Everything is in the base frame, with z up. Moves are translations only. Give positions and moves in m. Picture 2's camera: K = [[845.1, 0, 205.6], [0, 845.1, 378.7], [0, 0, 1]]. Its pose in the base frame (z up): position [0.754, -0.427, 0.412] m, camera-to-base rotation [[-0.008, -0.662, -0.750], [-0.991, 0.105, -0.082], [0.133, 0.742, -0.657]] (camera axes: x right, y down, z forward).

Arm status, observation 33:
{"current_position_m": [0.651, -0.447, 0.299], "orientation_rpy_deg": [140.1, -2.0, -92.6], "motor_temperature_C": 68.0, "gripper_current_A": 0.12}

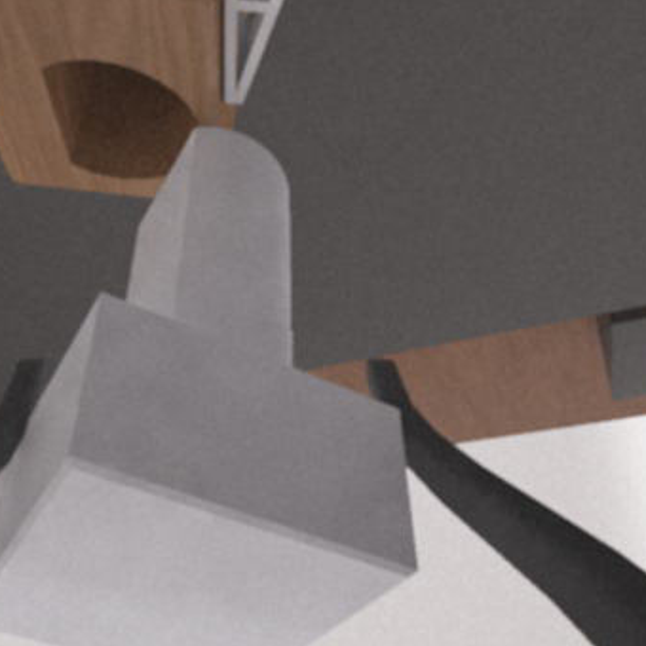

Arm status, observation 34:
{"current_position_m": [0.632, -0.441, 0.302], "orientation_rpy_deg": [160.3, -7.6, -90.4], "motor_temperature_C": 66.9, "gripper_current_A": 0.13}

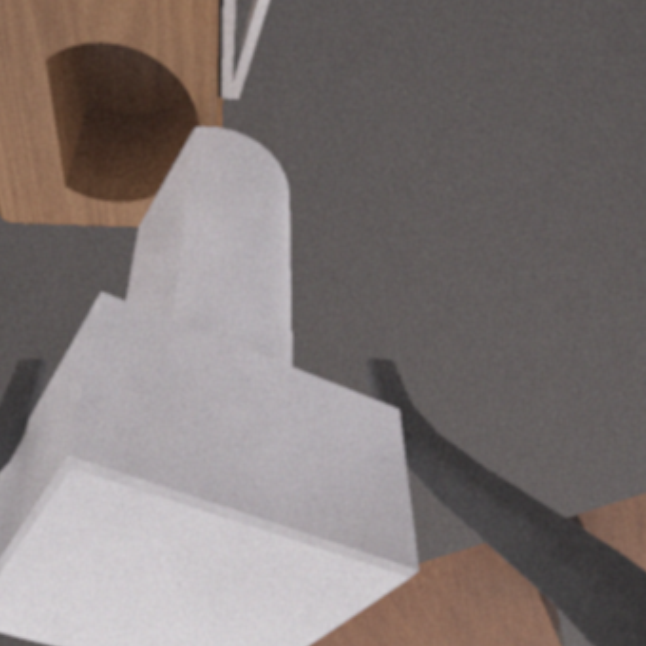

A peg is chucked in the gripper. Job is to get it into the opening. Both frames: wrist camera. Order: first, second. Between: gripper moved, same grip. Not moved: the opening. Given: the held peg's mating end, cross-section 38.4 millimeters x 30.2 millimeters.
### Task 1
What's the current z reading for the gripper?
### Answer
0.302

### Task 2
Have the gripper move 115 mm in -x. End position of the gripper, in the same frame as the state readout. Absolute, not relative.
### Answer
[0.517, -0.441, 0.302]

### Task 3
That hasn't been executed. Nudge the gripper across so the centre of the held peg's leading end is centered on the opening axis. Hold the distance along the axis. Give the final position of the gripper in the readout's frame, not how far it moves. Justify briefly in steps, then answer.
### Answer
Now at [0.632, -0.441, 0.302]
Move by [0.013, 0.023, -0.004]
x: 0.632 + 0.013 = 0.645
y: -0.441 + 0.023 = -0.418
z: 0.302 - 0.004 = 0.298
Final answer: [0.645, -0.418, 0.298]

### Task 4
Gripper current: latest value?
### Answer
0.13 A

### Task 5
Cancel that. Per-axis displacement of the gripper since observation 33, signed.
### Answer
[-0.019, 0.006, 0.003]
